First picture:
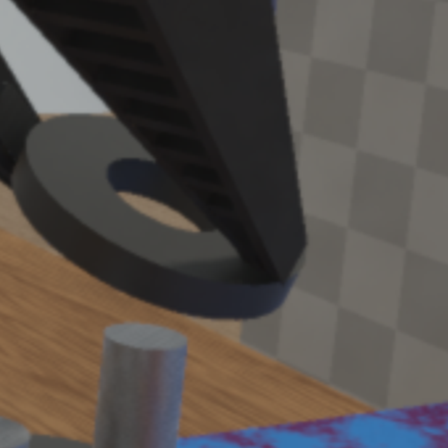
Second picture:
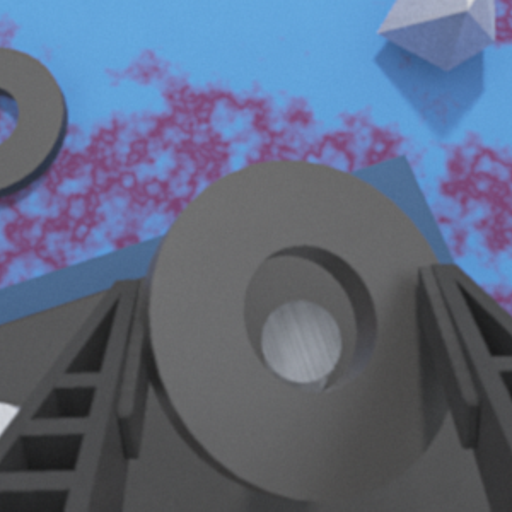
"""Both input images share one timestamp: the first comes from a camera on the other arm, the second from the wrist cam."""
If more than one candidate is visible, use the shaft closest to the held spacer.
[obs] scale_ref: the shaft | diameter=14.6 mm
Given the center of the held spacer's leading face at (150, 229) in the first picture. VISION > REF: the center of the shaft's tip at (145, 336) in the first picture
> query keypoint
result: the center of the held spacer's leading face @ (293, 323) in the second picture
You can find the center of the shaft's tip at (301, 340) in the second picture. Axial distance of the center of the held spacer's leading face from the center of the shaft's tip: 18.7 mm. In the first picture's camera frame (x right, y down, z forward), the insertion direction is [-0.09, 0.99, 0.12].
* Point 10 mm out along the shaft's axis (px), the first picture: (151, 280)
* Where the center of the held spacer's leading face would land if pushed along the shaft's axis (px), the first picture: (139, 333)
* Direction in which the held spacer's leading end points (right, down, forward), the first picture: [-0.34, 0.87, 0.36]
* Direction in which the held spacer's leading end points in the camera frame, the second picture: [-0.27, 0.41, 0.87]

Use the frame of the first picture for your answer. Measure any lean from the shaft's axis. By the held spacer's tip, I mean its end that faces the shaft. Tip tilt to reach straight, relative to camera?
14° toward the camera.

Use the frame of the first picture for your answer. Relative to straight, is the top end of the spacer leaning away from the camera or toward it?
It leans 14 degrees toward the camera.

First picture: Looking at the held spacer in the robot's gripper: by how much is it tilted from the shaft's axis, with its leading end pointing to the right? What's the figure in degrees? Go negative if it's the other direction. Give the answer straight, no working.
-17

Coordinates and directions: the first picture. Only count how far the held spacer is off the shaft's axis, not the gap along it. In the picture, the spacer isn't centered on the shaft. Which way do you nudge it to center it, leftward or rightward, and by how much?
Rightward, 1.1 mm

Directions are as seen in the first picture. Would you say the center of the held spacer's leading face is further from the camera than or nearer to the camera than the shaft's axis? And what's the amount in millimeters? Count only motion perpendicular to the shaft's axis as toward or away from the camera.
1.1 mm further

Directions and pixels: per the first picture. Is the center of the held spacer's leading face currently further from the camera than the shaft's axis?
Yes
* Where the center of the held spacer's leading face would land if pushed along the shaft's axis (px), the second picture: (292, 339)
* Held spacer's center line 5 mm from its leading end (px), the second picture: (305, 318)
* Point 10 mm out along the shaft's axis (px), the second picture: (302, 332)
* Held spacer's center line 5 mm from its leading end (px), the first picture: (161, 205)

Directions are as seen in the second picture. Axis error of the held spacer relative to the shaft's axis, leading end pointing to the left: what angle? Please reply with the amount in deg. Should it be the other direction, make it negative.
22
